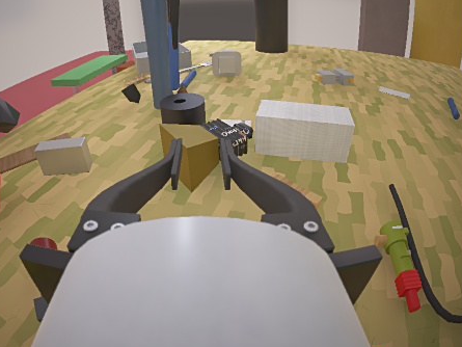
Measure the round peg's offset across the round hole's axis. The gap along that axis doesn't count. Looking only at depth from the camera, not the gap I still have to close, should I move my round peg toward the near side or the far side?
Toward the near side.
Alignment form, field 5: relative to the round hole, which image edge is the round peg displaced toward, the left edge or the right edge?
Left edge
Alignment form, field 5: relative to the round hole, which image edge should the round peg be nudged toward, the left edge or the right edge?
Right edge
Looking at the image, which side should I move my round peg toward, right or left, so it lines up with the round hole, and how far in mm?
Right, 4 mm
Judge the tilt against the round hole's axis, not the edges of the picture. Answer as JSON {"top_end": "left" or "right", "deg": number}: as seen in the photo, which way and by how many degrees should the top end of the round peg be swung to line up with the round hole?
{"top_end": "left", "deg": 4}
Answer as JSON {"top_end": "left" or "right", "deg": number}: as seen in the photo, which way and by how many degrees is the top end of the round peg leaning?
{"top_end": "right", "deg": 4}
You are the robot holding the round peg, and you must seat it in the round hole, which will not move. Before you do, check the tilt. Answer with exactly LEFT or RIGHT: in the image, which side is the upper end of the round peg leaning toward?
RIGHT
